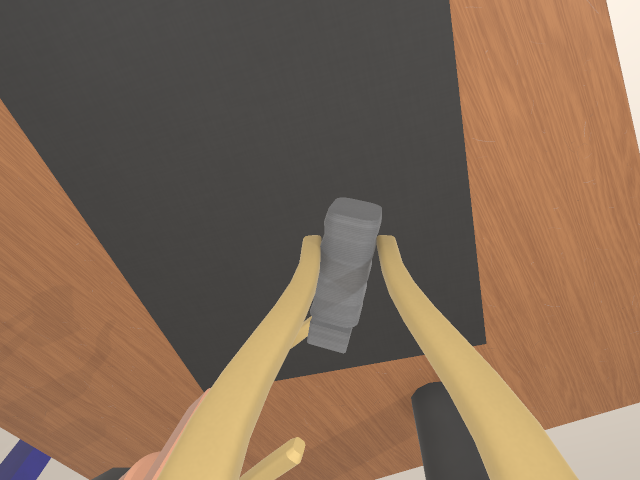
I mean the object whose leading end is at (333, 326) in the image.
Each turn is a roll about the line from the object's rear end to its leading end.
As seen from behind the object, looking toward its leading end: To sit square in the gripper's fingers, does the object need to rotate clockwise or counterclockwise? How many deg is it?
Counterclockwise, 11.9°
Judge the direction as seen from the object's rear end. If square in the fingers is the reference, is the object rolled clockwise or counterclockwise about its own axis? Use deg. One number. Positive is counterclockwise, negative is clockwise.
-11.9
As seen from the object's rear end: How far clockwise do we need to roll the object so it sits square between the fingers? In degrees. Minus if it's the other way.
-11.9
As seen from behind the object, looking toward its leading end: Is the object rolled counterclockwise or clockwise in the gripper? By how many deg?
Clockwise, 11.9°
